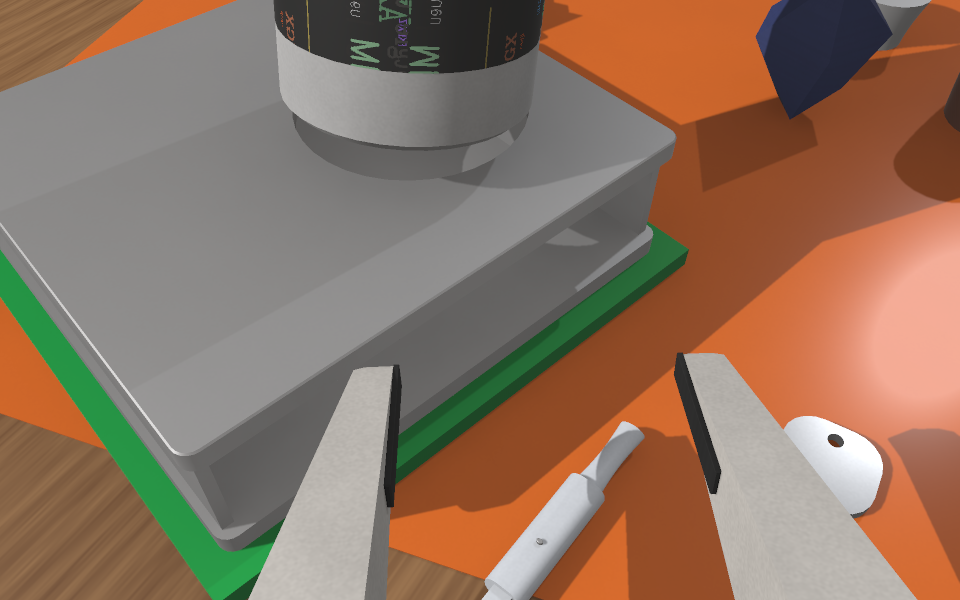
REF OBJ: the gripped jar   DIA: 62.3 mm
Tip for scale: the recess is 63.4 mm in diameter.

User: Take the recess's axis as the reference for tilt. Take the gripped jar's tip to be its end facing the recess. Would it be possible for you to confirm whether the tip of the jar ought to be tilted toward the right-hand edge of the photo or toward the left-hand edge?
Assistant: It ought to be tilted toward the right-hand edge.
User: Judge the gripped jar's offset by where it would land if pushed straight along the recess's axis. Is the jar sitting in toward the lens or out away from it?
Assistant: in
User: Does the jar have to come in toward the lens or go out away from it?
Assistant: out
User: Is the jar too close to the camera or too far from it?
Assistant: Too close
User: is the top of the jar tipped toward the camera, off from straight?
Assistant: no
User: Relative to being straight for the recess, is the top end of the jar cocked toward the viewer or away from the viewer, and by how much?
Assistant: Away from the viewer, 11°
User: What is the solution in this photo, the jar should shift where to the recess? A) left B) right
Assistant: B
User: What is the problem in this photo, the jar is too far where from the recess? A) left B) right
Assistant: A
